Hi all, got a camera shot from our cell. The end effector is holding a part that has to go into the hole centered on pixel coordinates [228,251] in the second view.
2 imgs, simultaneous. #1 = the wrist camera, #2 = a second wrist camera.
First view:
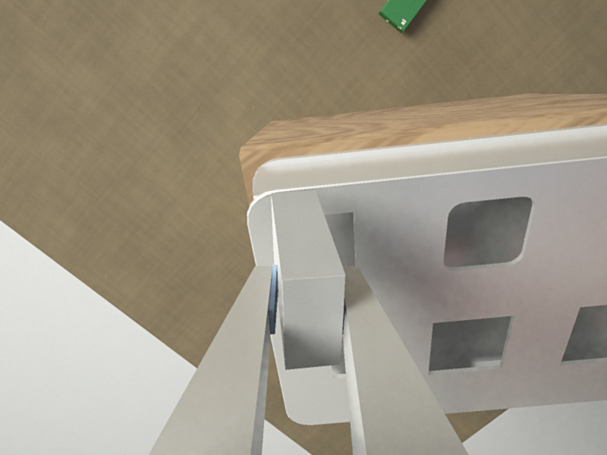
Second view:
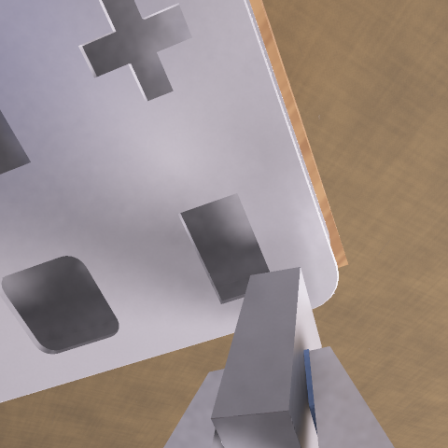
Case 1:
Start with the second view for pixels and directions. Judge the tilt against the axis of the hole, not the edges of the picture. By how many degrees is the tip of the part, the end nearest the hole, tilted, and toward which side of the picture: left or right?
4° to the right

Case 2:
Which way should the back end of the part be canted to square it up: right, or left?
It should be canted right.

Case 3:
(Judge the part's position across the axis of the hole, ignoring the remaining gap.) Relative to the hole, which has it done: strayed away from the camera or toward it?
away

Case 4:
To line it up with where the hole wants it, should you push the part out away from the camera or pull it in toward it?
Pull in

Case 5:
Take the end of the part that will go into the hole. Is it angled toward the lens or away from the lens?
Toward the lens

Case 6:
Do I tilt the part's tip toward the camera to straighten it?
No.

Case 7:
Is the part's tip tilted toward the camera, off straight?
Yes.

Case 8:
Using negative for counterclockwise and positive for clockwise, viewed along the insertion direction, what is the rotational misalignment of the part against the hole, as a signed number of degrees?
+6°

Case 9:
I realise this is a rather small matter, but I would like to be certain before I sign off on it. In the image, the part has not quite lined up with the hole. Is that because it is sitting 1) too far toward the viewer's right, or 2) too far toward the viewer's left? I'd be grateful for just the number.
1

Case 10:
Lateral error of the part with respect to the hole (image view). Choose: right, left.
Right

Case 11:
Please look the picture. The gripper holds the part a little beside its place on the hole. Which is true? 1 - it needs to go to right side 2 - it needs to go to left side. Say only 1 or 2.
2
